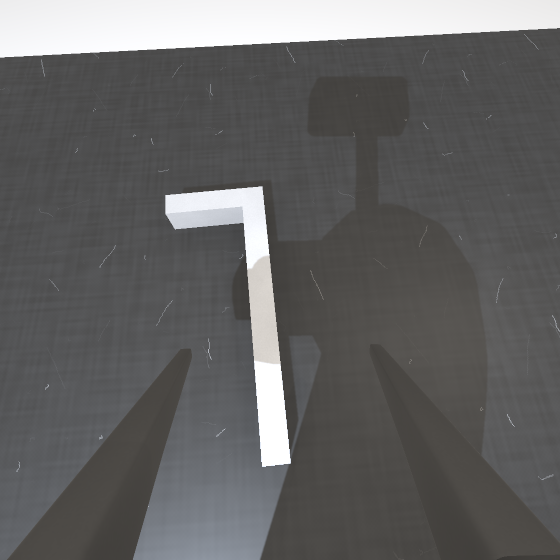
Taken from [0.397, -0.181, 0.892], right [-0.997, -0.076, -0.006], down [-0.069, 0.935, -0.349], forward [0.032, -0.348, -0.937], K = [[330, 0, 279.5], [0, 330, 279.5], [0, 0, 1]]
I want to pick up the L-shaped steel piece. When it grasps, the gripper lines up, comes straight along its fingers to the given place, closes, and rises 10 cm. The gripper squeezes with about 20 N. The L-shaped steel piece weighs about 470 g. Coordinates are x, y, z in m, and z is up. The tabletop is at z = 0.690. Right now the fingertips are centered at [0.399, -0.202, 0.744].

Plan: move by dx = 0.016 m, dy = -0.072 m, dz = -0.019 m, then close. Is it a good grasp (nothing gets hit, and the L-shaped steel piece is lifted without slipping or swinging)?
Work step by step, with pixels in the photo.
Open fingertips: [193, 228] and [330, 225]
Their height above the table: 0.036 m
Way in: clear.
Between the pads: nothing. They close 0.019 m to the side of it.
Answer: No
